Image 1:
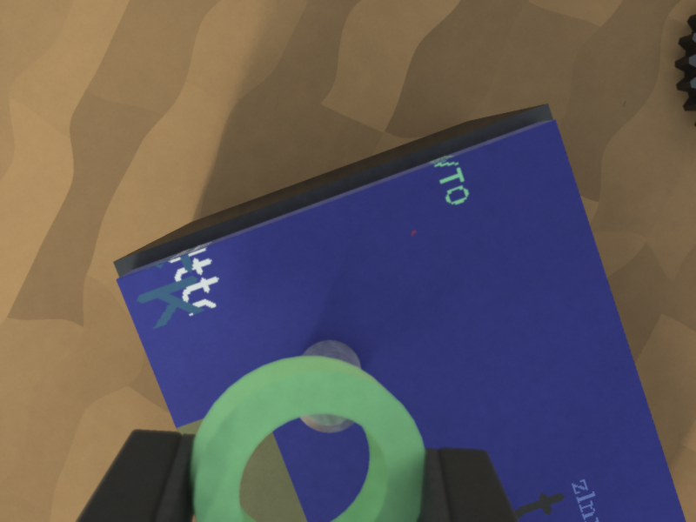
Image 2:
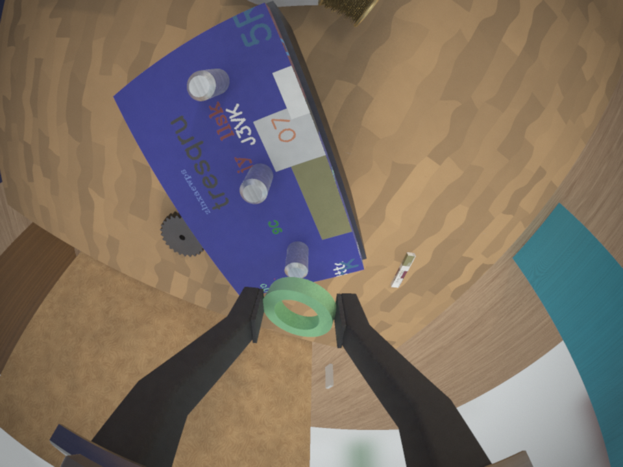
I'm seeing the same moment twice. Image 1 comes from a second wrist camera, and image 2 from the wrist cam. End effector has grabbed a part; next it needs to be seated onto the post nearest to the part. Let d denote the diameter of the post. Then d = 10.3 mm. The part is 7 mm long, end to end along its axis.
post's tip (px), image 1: (329, 401)
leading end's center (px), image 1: (301, 464)
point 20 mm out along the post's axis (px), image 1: (329, 453)
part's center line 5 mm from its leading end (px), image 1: (311, 481)
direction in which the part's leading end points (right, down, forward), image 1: [-0.28, -0.14, 0.95]
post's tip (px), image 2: (295, 273)
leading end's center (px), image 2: (301, 302)
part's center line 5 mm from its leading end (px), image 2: (297, 312)
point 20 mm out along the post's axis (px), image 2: (293, 310)
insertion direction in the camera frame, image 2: [0.02, -0.59, 0.81]
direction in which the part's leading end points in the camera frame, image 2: [0.28, -0.55, 0.79]
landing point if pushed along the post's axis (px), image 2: (303, 270)
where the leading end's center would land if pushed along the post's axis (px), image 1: (305, 416)
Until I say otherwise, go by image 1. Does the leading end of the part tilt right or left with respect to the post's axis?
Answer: left
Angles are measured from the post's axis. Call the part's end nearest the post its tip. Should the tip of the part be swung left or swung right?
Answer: It should be swung right.
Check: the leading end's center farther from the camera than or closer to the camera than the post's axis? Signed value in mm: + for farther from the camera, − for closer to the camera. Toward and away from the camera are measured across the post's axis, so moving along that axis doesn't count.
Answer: 2.3
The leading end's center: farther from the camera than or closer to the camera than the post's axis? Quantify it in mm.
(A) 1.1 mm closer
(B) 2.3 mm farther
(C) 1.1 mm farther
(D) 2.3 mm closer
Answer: B
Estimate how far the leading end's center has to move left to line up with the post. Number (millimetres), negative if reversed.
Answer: -3.3
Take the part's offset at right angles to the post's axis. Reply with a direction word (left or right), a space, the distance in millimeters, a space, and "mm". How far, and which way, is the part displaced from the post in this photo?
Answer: left 3.3 mm
